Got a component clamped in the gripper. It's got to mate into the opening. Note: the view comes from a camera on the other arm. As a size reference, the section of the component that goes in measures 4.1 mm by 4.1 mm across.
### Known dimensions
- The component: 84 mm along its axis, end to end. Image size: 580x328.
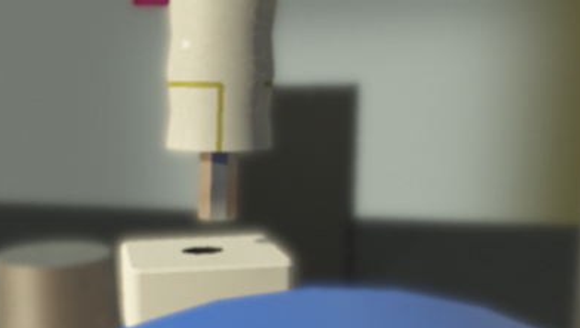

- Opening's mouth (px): (202, 250)
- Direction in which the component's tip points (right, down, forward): [0.00, 0.96, 0.29]
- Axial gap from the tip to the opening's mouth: 0.0033 m
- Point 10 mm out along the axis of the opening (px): (200, 156)
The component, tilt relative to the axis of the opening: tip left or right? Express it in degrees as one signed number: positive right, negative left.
-3
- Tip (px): (216, 218)
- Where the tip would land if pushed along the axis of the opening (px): (217, 249)
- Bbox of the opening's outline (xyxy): [181, 246, 223, 254]
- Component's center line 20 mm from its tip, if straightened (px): (213, 22)
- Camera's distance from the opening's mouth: 10.7 cm
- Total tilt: 3°
